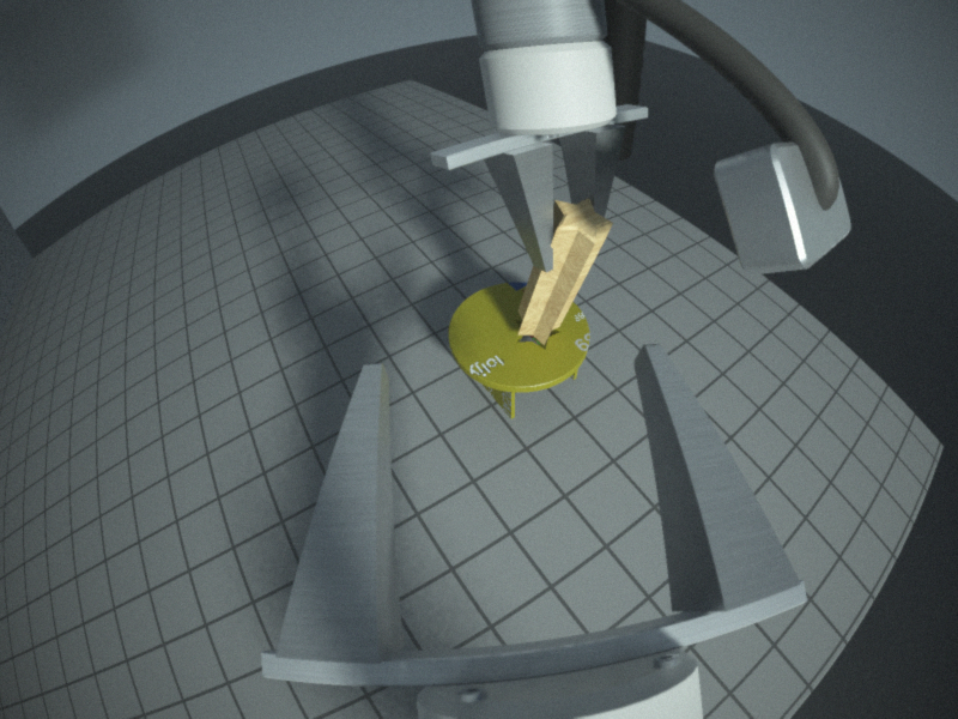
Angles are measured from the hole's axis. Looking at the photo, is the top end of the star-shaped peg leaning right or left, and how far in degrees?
Right, 10°
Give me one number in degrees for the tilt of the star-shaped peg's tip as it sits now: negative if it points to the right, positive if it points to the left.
+10°
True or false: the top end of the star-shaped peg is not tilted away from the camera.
True
